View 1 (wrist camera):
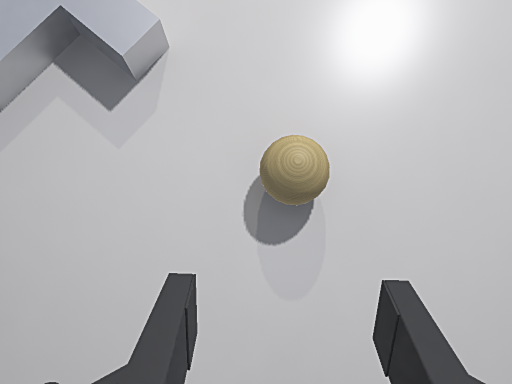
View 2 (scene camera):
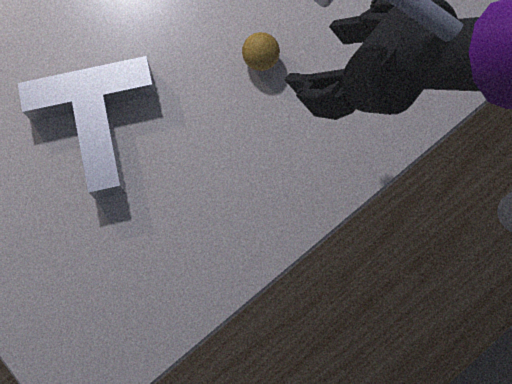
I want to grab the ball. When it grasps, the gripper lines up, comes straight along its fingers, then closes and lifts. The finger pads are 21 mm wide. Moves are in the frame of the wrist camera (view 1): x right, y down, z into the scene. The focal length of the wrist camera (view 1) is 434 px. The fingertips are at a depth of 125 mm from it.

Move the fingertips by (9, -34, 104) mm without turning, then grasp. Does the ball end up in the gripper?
Yes.
